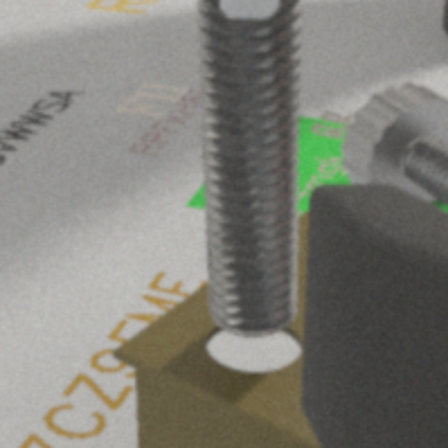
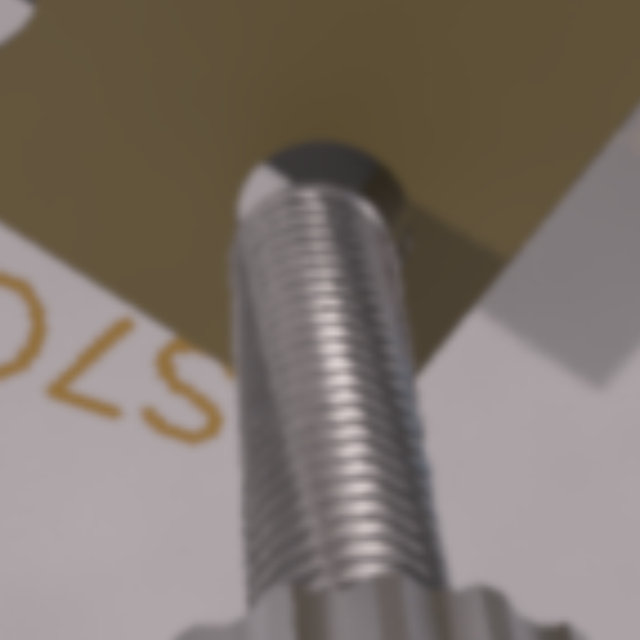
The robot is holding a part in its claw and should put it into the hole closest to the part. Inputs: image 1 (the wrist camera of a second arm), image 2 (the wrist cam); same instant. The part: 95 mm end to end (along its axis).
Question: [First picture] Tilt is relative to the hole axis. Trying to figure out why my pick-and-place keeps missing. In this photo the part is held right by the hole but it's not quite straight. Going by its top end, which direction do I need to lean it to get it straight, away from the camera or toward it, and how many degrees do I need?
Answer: Away from the camera, 6.4°

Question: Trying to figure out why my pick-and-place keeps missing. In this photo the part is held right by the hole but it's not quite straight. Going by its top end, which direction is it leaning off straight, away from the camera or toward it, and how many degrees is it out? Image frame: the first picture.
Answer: Toward the camera, 6.4°

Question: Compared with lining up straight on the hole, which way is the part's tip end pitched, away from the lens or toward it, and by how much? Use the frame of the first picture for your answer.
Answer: Away from the lens, 6.4°

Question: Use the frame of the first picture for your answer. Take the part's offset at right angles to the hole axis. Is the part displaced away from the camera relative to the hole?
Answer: Yes

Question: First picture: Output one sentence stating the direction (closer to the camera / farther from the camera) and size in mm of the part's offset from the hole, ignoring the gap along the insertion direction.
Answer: The part is 0.9 mm farther from the camera.

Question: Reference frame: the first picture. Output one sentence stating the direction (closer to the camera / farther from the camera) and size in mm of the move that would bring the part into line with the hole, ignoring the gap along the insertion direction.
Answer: Move it 0.9 mm closer to the camera.

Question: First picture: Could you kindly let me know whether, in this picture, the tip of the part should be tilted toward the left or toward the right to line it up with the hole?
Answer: The tip should be tilted toward the left.

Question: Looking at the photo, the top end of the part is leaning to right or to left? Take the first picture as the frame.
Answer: left

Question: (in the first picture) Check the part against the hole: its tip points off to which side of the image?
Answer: Right
